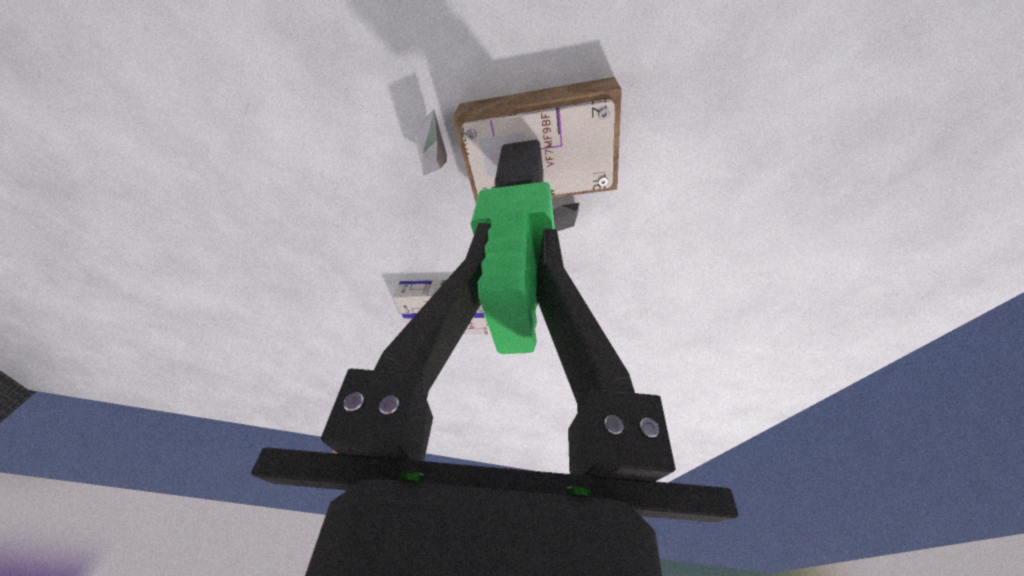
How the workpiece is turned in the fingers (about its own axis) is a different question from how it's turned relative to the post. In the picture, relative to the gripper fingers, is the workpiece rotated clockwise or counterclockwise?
It's rotated counterclockwise.
